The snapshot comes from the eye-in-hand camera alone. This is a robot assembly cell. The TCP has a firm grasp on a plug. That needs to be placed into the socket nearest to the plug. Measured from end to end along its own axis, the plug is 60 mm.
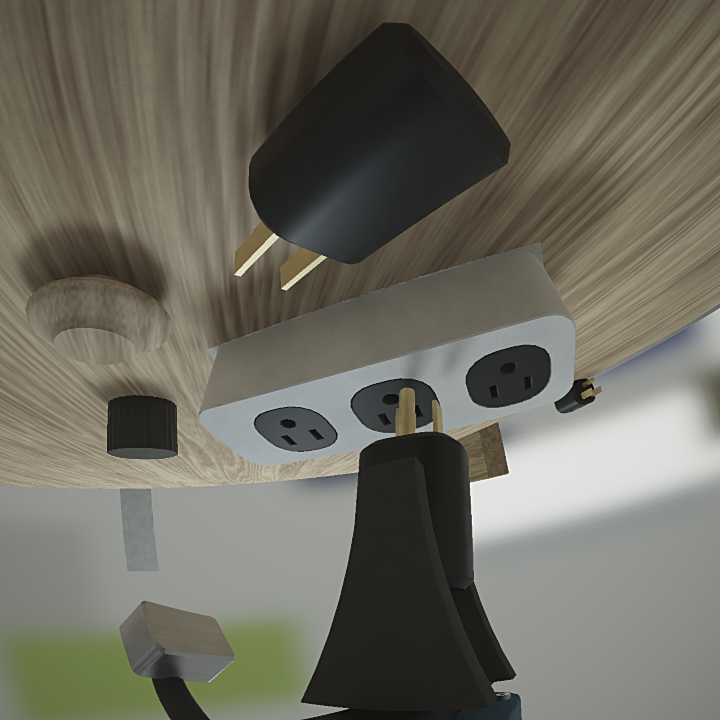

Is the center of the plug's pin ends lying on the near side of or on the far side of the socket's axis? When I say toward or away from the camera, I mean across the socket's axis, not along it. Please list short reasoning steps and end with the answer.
Tip at (413, 400), socket at (396, 408)
Gap along the axis ≈ 4.9 mm
Pushed straight in, it lands at (412, 388)
Its miss has a component of 18.5 px to the near side
Scale that way ≈ 1.7 px/mm
Offset = 18.5 / 1.7 = 10.9 mm
So: Near side
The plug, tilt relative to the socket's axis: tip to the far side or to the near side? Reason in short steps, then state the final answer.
If it were straight, the plug would be seen about 54° from end-on
It's seen about 58° from end-on
Its rear end leans 58 - 54 = 4° to the far side, so its tip points to the near side
So: Near side
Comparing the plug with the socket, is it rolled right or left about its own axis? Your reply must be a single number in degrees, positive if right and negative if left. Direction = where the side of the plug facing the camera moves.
-4
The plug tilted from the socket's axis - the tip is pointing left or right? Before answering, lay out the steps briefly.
Tip at (413, 400)
10 mm back along its center line: (414, 427)
If it were straight, that would be at (416, 426)
The difference has a component of 2.4 px left
At about 3.21 px/mm, that's 2.4 / 3.21 = 0.7 mm
Its rear end leans asin(0.7 / 10) = 4° that way, so its tip points right
So: Right
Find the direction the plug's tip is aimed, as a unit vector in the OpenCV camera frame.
[0.06, -0.78, 0.62]
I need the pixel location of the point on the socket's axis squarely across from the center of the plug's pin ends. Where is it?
(397, 420)
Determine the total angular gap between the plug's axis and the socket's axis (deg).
5°
